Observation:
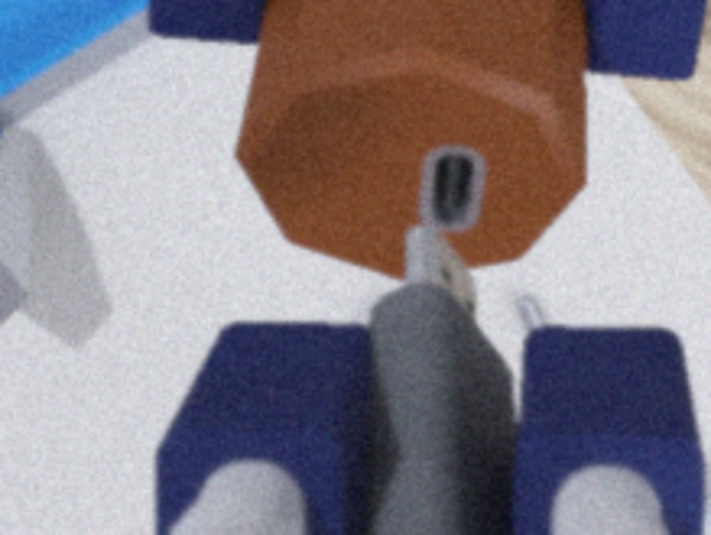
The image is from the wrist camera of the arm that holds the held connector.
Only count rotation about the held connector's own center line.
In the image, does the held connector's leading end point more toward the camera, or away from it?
Away
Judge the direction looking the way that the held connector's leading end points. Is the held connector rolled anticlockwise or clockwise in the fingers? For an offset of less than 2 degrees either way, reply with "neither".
Anticlockwise
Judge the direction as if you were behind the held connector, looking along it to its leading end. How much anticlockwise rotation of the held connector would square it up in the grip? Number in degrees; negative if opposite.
-24.7
